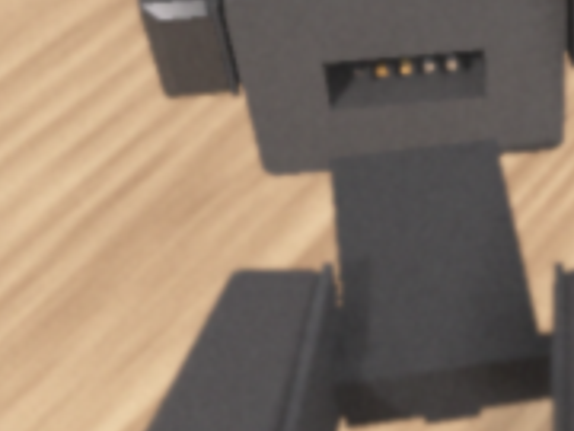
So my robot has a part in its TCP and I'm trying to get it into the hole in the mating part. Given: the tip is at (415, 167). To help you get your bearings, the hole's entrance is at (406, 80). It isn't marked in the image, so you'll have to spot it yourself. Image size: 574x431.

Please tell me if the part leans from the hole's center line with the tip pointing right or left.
left

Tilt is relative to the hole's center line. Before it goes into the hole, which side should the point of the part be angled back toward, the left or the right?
It should be angled back toward the right.

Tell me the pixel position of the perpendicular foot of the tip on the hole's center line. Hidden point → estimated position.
(415, 167)

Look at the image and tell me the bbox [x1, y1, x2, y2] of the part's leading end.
[328, 135, 498, 198]

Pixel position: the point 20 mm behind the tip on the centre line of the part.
(445, 363)

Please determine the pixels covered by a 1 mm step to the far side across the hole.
9.6

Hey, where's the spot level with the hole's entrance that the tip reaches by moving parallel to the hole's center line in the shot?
(406, 80)

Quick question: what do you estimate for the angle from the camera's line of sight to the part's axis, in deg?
42°
